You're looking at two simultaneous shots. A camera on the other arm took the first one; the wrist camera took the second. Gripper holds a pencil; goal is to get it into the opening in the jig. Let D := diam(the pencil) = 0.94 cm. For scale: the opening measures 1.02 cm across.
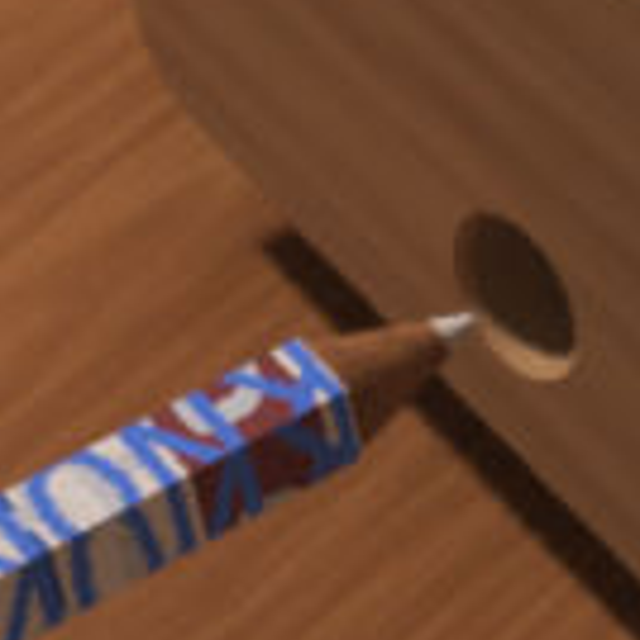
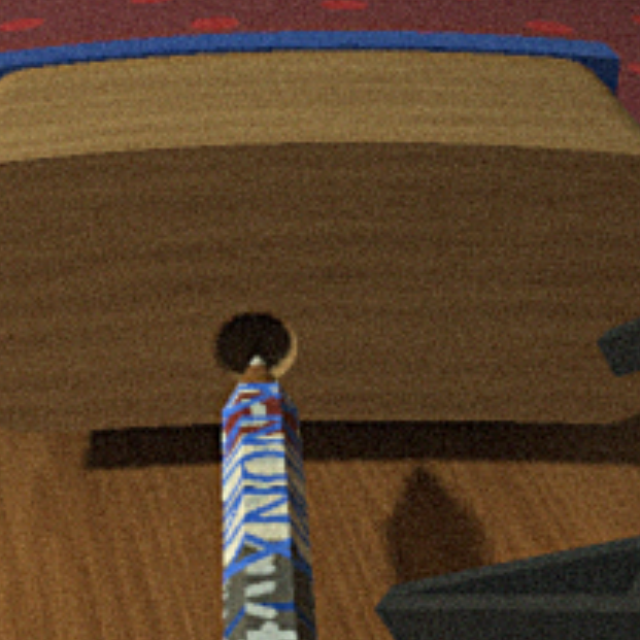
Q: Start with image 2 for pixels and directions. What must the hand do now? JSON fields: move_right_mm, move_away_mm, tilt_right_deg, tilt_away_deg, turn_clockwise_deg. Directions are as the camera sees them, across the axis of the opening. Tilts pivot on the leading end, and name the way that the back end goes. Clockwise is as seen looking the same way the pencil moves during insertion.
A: {"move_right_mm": -0.3, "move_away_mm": 0.2, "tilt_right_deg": 0, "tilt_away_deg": 0, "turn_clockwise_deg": 0}
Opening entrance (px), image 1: (513, 296)
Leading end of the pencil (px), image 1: (472, 321)
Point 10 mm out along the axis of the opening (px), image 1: (388, 363)
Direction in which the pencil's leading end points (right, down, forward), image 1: [0.82, -0.42, 0.40]
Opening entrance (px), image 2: (254, 347)
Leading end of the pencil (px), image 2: (257, 359)
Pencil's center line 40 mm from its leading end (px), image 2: (267, 551)
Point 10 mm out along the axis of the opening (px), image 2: (256, 386)
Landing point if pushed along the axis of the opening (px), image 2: (256, 346)
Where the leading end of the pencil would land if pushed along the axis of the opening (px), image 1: (517, 297)
